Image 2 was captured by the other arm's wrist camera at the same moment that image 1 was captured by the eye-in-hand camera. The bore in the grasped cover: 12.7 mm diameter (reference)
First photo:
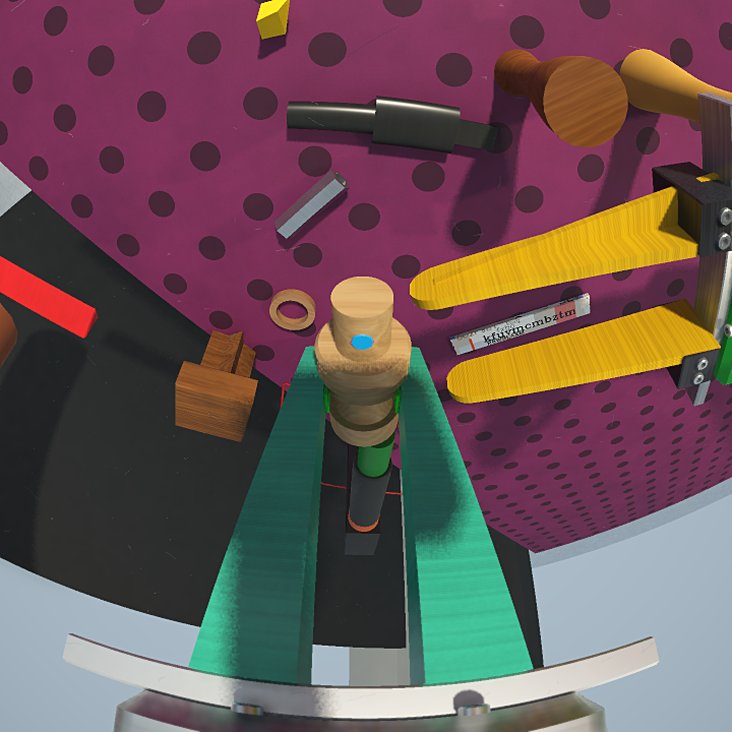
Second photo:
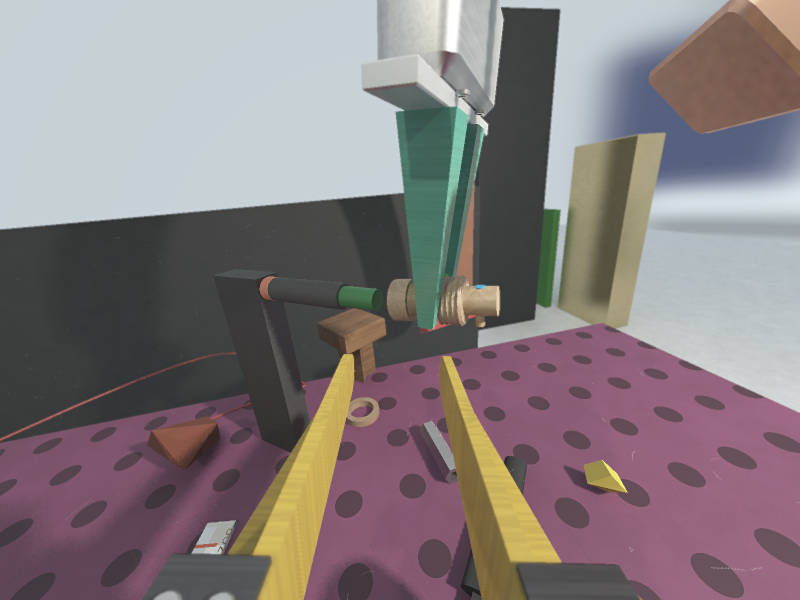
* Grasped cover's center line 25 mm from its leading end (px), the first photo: (363, 368)
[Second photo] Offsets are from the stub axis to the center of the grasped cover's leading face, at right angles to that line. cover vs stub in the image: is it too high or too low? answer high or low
high
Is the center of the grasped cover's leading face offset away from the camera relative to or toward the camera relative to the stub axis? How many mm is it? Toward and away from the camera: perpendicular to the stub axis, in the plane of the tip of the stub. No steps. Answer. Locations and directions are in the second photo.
Away, 5 mm
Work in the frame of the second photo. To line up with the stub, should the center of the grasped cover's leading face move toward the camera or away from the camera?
Toward
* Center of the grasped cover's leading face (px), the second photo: (395, 299)
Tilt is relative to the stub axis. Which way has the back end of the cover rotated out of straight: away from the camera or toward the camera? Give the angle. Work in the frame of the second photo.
Away from the camera, 2°
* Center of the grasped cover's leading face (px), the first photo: (364, 416)
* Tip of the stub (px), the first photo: (377, 433)
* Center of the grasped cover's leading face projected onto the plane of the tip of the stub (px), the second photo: (382, 298)
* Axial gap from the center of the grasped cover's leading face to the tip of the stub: 8 mm
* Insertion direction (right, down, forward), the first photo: [-0.06, 0.67, 0.74]
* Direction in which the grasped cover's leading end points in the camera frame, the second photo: [-0.91, 0.00, 0.42]
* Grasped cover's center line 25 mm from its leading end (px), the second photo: (442, 300)
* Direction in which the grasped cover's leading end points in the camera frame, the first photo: [0.01, 0.62, 0.78]
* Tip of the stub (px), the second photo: (377, 300)
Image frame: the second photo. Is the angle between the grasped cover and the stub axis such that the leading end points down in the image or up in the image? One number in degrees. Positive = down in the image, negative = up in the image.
5
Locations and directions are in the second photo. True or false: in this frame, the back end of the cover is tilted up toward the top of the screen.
True
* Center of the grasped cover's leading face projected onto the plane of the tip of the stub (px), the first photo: (362, 430)
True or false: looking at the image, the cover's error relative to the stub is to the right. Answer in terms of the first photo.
False
